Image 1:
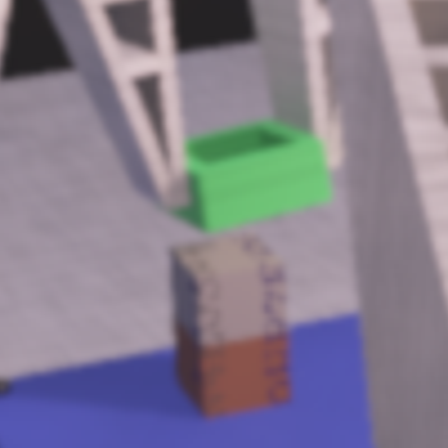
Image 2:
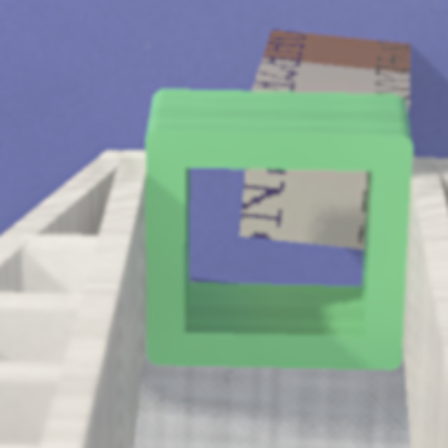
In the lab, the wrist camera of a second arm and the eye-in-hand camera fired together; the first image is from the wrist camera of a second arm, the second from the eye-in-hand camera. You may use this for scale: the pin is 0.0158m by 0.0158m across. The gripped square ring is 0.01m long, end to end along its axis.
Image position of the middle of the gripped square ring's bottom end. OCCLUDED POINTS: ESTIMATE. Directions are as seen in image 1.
(242, 203)
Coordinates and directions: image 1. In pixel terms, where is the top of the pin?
(225, 254)
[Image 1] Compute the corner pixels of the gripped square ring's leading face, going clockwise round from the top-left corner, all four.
(153, 206), (276, 174), (334, 200), (204, 235)
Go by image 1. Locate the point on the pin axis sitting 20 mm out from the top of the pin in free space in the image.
(220, 143)
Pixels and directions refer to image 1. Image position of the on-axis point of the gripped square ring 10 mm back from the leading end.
(233, 147)
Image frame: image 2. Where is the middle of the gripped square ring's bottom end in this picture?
(277, 206)
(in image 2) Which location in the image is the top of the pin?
(323, 171)
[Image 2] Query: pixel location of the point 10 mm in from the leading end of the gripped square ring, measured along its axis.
(276, 251)
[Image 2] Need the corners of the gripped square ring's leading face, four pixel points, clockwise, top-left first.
(152, 88), (407, 93), (396, 318), (154, 313)
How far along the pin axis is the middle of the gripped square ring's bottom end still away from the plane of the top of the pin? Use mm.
8.1 mm
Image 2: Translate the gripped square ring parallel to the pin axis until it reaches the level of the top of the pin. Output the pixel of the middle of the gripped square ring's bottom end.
(283, 180)
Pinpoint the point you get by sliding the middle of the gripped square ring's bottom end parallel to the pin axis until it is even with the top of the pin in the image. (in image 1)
(244, 247)
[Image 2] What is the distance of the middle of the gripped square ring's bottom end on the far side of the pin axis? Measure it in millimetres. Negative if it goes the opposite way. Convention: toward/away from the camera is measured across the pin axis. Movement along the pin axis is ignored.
1.8
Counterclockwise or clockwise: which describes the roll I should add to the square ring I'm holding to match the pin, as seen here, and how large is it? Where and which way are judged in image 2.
Clockwise, 4°.
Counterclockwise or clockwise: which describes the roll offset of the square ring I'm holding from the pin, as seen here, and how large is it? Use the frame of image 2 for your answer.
Counterclockwise, 4°.
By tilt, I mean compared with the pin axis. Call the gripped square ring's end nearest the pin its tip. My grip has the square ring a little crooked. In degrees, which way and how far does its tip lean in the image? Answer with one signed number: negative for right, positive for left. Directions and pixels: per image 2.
5°
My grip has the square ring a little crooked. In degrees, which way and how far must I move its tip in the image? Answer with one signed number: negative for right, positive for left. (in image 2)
-5°
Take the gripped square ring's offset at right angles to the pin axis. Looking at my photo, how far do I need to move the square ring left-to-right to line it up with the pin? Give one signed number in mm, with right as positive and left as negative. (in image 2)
+3.8 mm
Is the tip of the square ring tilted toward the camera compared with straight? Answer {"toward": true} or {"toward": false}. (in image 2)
{"toward": true}
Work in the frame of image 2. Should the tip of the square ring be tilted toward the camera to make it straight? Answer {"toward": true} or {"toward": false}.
{"toward": false}
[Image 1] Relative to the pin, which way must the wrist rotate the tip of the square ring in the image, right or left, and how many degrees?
Left, 6 degrees
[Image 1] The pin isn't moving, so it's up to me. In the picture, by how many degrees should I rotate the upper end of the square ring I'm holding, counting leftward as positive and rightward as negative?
-6°
